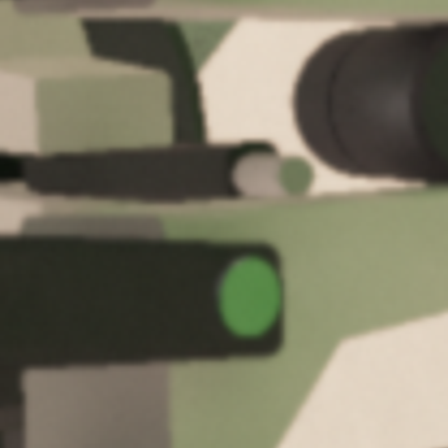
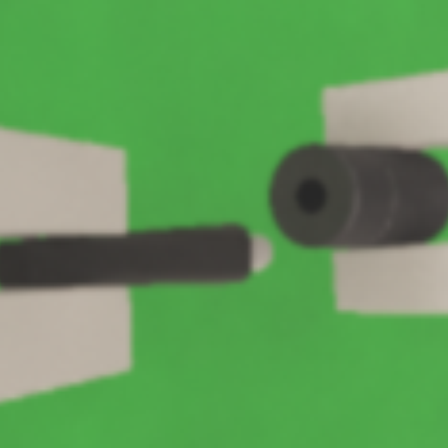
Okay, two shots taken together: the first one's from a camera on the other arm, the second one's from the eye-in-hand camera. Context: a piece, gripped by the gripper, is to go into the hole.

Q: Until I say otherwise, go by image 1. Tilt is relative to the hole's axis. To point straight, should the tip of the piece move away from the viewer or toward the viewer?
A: toward
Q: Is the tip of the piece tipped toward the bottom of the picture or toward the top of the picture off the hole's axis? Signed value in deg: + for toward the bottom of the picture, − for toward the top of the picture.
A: -2
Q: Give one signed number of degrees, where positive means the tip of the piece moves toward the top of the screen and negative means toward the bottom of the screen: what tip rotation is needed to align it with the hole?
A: -2
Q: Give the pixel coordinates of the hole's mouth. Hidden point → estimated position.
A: (364, 103)
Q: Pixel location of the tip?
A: (297, 176)
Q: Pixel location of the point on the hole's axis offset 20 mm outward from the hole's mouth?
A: (276, 102)
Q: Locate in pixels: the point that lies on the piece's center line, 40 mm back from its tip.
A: (79, 174)
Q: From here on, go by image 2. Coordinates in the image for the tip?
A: (257, 252)
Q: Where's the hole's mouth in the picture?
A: (311, 196)
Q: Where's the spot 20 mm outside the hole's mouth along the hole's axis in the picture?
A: (206, 193)
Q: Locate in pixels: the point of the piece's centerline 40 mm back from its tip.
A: (63, 261)
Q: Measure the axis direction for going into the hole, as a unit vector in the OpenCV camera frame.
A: [0.42, -0.01, 0.91]
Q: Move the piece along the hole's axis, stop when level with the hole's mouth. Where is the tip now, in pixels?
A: (321, 250)
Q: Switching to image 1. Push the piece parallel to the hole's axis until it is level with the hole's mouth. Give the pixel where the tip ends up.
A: (354, 180)
